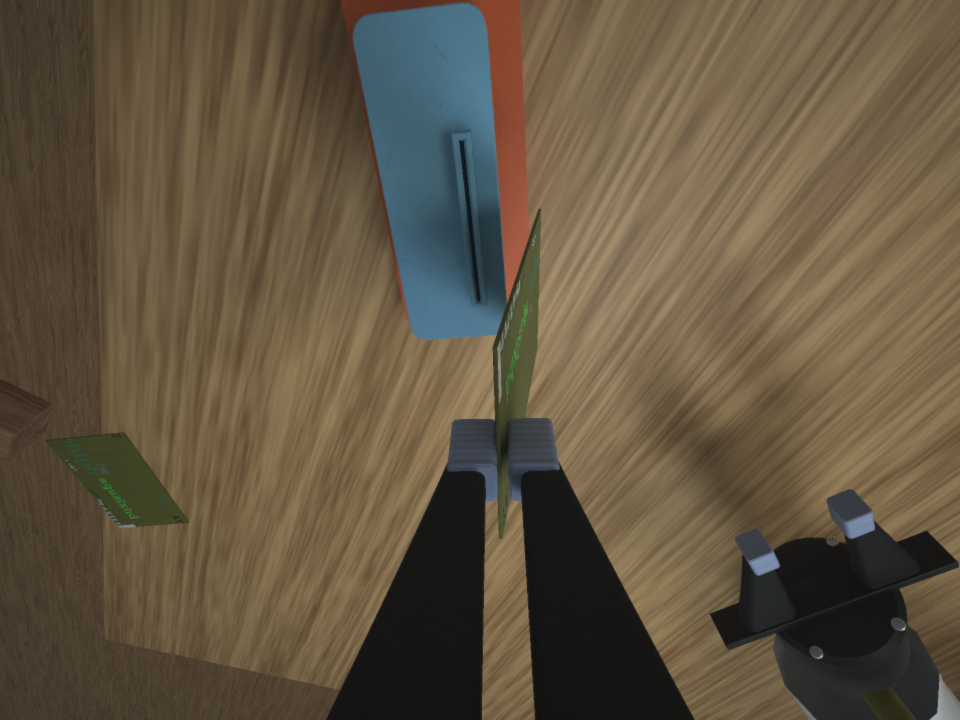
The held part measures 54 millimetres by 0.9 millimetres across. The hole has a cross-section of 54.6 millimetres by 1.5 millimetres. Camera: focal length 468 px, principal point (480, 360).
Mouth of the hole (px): (470, 229)
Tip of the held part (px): (537, 285)
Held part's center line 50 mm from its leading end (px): (520, 362)
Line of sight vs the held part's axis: 25°
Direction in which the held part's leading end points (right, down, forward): [0.20, -0.55, 0.81]
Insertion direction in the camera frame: [0.03, -0.54, 0.84]
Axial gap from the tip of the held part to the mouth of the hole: 1 mm
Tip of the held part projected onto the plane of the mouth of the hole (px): (537, 283)
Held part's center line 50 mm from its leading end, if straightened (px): (552, 361)
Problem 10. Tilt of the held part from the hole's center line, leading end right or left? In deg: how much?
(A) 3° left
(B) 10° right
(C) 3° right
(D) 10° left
B
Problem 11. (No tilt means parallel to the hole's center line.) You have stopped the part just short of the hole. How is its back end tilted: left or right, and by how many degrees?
Left, 10°
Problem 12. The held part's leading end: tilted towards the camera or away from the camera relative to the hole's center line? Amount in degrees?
0°
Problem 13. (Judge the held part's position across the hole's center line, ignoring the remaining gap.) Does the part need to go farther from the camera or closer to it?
Closer to the camera, by 22 mm.
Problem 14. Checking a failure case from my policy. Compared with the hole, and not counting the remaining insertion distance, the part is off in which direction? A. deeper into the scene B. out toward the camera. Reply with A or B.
A
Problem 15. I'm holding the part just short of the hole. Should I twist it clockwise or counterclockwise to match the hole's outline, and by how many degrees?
Counterclockwise, 3 degrees.
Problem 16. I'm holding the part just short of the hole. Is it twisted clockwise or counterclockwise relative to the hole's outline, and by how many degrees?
Clockwise, 3 degrees.
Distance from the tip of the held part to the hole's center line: 31 mm
